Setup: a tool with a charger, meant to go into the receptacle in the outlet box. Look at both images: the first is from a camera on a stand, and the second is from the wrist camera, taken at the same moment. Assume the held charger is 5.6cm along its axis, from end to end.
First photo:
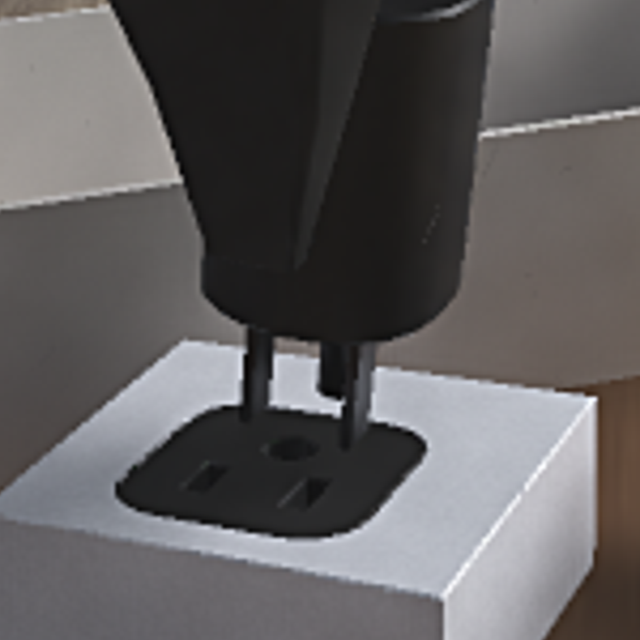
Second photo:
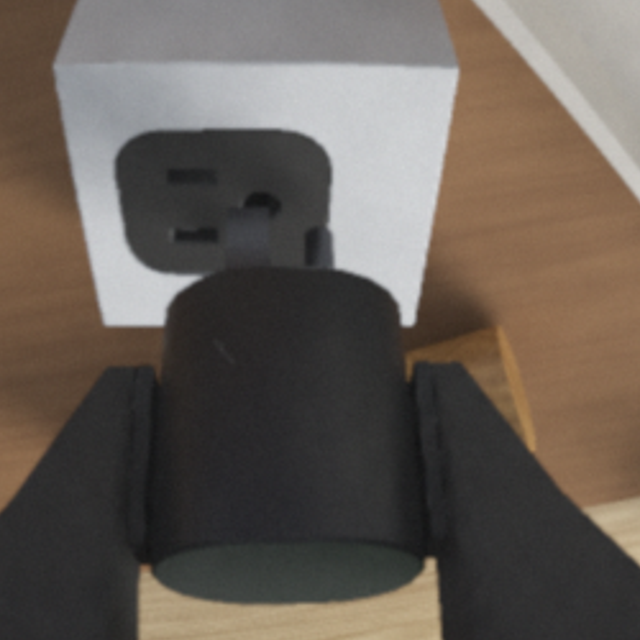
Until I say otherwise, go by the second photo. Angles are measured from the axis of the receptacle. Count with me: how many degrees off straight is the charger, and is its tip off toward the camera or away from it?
7 degrees, toward the camera.

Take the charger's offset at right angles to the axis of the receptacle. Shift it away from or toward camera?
Toward

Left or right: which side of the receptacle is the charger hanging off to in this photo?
right
